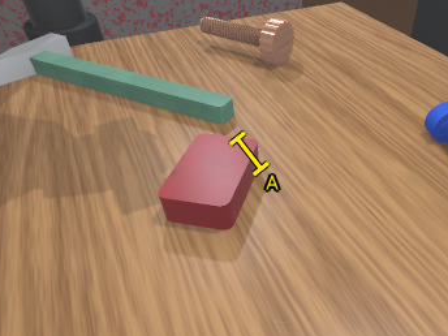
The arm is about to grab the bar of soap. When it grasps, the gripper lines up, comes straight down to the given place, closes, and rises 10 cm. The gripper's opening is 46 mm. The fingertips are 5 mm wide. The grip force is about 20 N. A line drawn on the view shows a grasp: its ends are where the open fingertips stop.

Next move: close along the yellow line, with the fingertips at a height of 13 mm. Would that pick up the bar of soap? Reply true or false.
false
